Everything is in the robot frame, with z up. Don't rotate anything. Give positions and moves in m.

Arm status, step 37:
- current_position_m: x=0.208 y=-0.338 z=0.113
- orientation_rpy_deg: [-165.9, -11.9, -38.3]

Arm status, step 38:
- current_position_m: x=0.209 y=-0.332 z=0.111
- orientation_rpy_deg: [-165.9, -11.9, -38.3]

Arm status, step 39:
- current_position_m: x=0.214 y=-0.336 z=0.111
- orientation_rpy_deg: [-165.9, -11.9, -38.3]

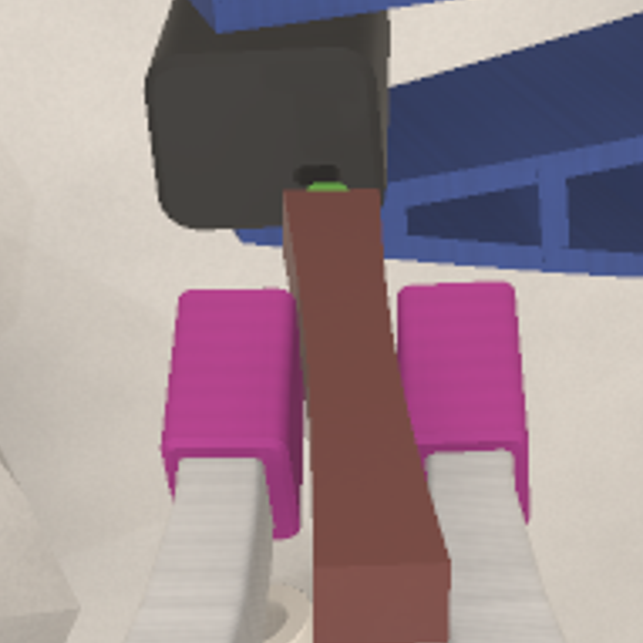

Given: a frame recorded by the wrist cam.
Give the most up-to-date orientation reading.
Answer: [-165.9, -11.9, -38.3]

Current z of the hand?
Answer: 0.111
